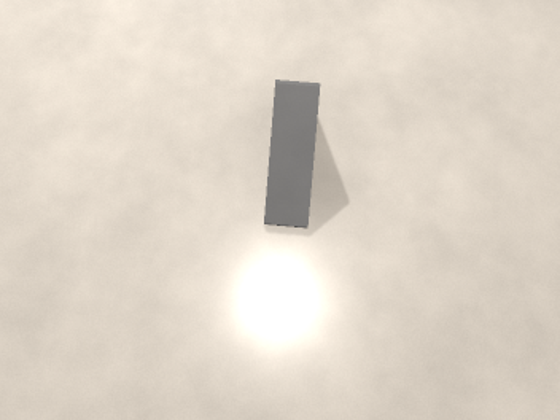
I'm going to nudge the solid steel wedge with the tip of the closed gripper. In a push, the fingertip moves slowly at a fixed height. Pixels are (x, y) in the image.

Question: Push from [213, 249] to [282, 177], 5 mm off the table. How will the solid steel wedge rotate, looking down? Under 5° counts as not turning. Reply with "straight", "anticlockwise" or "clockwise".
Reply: anticlockwise
